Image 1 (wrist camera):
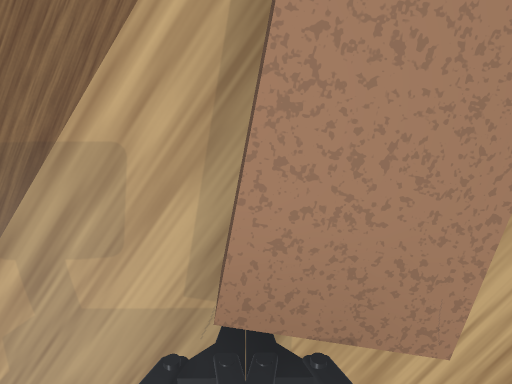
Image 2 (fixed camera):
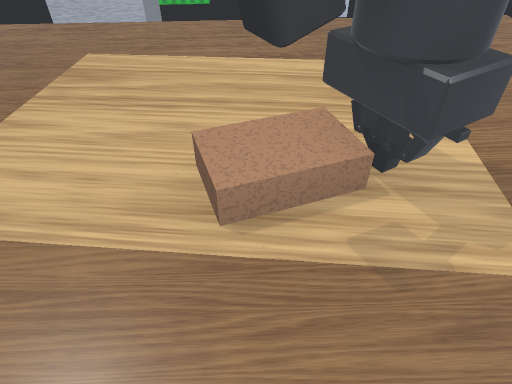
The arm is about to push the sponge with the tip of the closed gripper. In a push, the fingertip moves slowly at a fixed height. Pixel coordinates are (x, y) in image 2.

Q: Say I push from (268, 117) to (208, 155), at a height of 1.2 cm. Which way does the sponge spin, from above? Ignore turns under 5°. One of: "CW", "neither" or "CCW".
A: CCW
